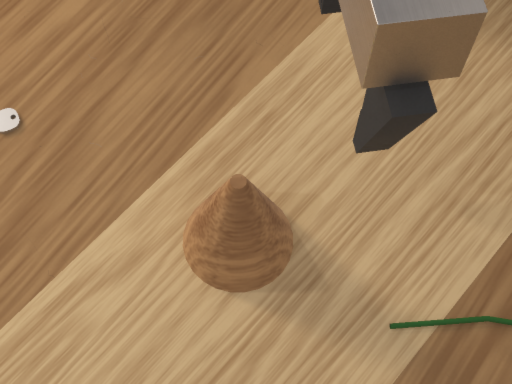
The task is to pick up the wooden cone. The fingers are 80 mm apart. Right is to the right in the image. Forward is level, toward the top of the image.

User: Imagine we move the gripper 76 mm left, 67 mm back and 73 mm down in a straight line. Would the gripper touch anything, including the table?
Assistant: No
